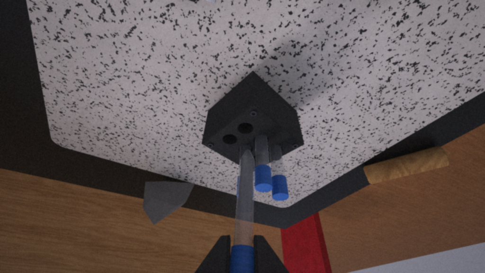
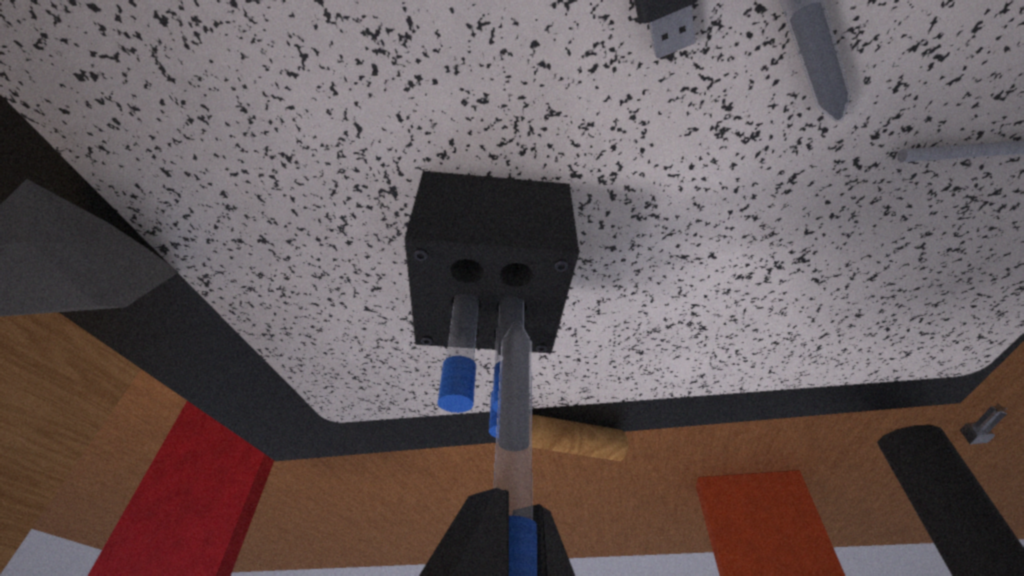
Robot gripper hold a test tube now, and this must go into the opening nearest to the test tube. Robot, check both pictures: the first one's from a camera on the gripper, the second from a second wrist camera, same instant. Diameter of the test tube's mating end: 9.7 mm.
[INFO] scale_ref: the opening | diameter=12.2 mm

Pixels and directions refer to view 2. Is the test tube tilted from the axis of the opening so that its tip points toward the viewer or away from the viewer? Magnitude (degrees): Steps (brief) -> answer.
Tip at [517, 322]
50 mm back along its center line: [513, 470]
If it were straight, that would be at [516, 473]
The difference has a component of 2.5 px toward the viewer
At about 1.52 px/mm, that's 2.5 / 1.52 = 1.6 mm
Its back end leans asin(1.6 / 50) = 2° that way, so its tip points away from the viewer
=> away, 2°
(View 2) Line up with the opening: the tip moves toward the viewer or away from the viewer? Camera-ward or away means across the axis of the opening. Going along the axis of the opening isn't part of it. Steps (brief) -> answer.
View 2: tip at [517, 322], opening at [516, 275]
View 1: tip at [247, 150], opening at [245, 128]
Let g be the gap along the axis, d the offset away from view 2's camera, and s the offset to the right in view 2
s ≈ 0.4 mm
In view 2 it looks 16.0 mm out along the axis: 0.7 g + 0.71 d = 16.0
In view 1 it looks 2.0 mm across the axis (right is positive): 0.79 d + 0.62 s = 2.0
Solving: g = 20.6 mm, d = 2.2 mm
=> toward
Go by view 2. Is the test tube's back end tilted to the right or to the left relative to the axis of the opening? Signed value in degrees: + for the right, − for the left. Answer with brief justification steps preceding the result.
Tip at [517, 322]
50 mm back along its center line: [513, 470]
If it were straight, that would be at [516, 473]
The difference has a component of 3.5 px to the left
At about 3.89 px/mm, that's 3.5 / 3.89 = 0.9 mm
Its back end leans asin(0.9 / 50) = 1° that way, so its tip points to the right
=> -1
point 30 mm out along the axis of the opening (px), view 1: [244, 160]
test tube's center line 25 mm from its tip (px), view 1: [246, 181]
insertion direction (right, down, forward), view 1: [0.02, -0.73, 0.68]
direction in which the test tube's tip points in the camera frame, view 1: [0.06, -0.73, 0.68]
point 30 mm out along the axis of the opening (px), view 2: [515, 341]
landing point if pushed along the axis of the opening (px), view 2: [517, 279]
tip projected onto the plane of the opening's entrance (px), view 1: [248, 129]
